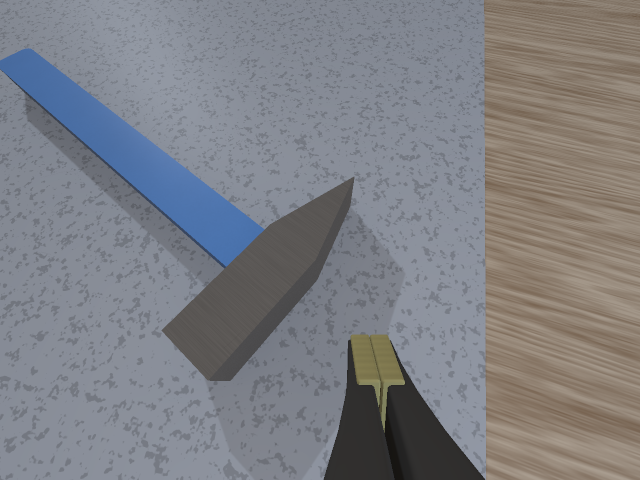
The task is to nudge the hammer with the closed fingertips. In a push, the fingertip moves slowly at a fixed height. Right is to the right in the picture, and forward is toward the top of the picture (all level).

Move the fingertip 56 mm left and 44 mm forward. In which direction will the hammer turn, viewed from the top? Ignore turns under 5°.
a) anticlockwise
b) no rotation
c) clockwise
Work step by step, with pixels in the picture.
The push goes from (368, 359) to (225, 244).
In the picture, it goes mostly left.
The center of mass is at (244, 258).
The push's line passes through the center of mass.
Pushing left, through the center of mass, slides it with almost no turn.
Answer: b

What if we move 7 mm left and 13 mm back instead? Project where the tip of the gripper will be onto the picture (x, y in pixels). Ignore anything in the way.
(348, 403)

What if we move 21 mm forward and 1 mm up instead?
(364, 297)
